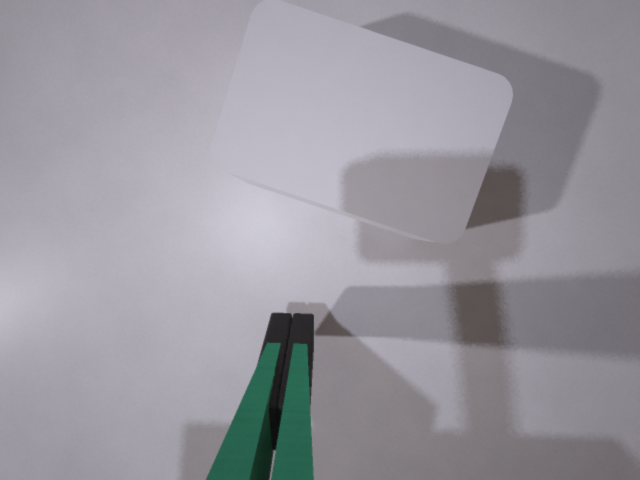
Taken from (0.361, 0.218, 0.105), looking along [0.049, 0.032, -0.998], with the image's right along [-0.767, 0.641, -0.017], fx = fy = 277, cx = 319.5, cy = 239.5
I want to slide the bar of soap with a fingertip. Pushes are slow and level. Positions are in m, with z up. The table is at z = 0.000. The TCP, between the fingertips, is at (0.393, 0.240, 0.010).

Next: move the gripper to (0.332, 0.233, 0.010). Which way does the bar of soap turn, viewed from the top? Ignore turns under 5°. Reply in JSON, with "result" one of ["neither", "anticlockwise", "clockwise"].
{"result": "anticlockwise"}

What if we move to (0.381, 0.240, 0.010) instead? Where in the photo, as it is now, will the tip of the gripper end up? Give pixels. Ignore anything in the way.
(321, 311)

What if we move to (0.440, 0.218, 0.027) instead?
(118, 396)

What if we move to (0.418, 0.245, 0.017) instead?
(245, 399)

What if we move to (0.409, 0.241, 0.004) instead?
(266, 353)
